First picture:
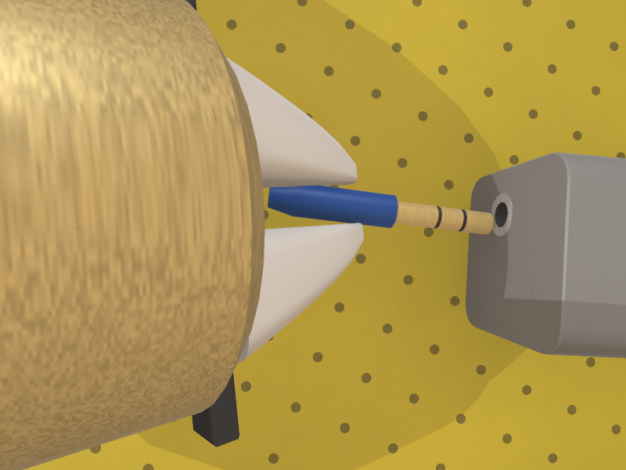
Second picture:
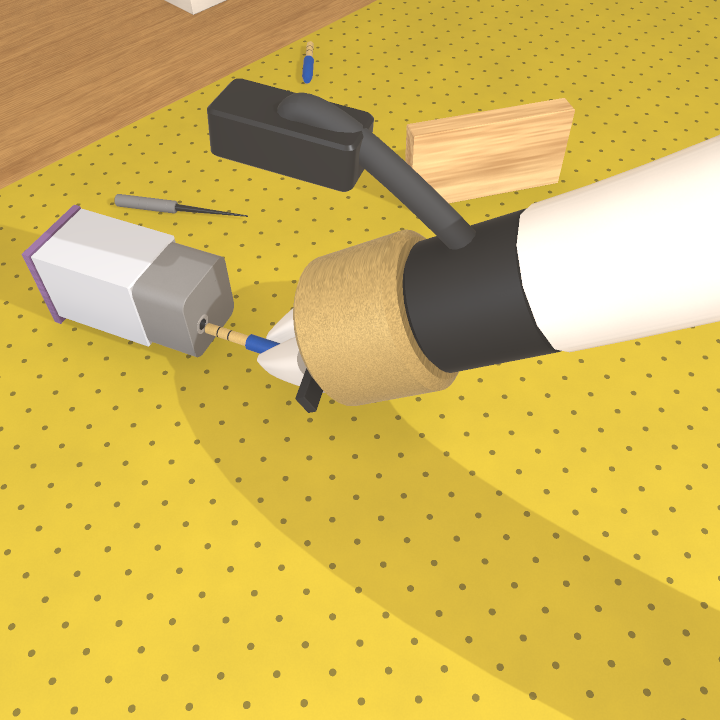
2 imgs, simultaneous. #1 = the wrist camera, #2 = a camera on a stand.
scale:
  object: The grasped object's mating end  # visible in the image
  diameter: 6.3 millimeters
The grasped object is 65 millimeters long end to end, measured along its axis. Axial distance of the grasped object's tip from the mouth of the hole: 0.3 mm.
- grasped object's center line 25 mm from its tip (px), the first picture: [408, 213]
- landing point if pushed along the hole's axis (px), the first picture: [491, 224]
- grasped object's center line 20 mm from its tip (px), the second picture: [235, 337]
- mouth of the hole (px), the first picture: [501, 214]
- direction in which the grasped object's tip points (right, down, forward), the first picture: [0.98, 0.11, 0.14]
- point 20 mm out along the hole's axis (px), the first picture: [431, 209]
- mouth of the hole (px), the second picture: [202, 324]
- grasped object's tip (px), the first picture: [490, 224]
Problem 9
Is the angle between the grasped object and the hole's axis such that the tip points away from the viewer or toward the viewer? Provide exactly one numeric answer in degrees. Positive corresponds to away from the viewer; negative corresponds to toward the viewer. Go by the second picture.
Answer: 4.4
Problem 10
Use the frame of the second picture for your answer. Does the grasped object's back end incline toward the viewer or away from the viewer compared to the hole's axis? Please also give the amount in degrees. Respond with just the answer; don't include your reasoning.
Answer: 4.4° toward
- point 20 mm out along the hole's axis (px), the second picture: [232, 333]
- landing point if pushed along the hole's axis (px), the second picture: [206, 327]
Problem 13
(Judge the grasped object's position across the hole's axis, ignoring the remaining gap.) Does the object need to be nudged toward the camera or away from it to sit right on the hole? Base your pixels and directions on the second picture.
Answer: Toward it
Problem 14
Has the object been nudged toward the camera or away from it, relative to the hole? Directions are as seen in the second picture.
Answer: Away from it
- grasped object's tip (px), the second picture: [206, 327]
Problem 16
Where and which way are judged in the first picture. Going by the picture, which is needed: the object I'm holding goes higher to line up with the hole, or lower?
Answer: higher
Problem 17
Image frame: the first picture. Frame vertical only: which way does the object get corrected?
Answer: Toward the top
